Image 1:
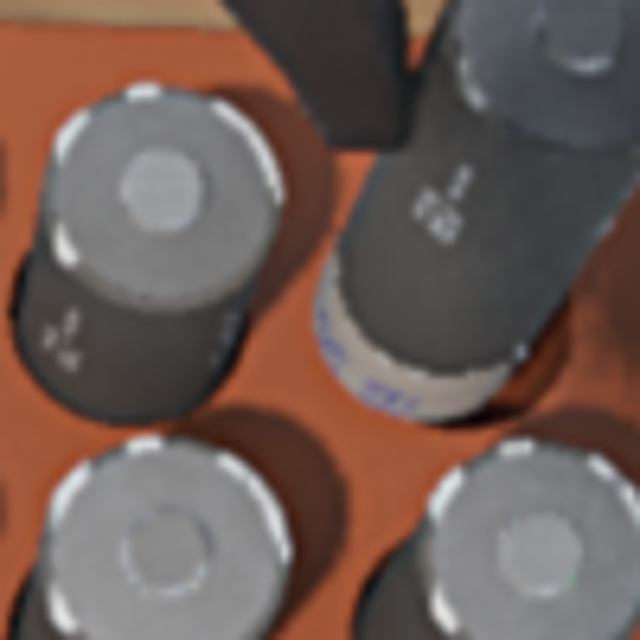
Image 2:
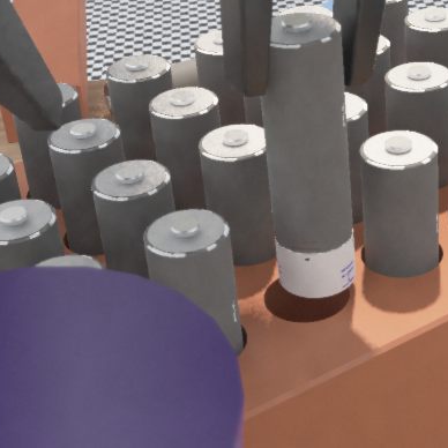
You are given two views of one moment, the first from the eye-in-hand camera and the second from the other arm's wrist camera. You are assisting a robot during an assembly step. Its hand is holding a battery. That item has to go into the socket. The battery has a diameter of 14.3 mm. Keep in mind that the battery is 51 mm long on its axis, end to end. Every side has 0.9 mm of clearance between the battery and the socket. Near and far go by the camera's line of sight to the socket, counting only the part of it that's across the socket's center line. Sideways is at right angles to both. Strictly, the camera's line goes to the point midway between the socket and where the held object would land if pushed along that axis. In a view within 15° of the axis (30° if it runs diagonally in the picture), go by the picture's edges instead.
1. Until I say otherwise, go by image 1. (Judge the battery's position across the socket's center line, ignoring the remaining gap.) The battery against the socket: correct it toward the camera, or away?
away

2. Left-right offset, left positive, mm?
2.3 mm
